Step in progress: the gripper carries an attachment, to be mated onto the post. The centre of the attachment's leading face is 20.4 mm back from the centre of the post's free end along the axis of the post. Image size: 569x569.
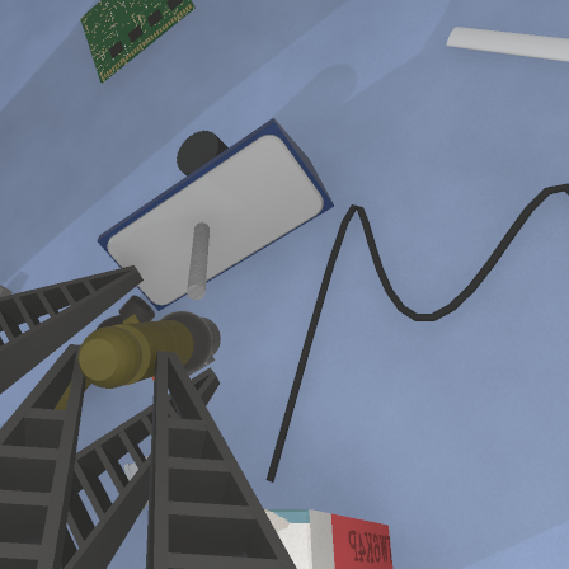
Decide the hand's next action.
Swing the attachment's tail end 15° right and 32° to the far side, pivoting on its leading end. Shift the attachment 2.4 mm left and 3.1 mm to the near side. Then slide it straight on.
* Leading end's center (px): (199, 338)
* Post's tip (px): (196, 292)
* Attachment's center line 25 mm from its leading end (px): (175, 343)
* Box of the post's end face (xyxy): [186, 284, 205, 300]
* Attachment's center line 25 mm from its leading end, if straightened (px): (195, 395)
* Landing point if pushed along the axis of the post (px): (202, 300)
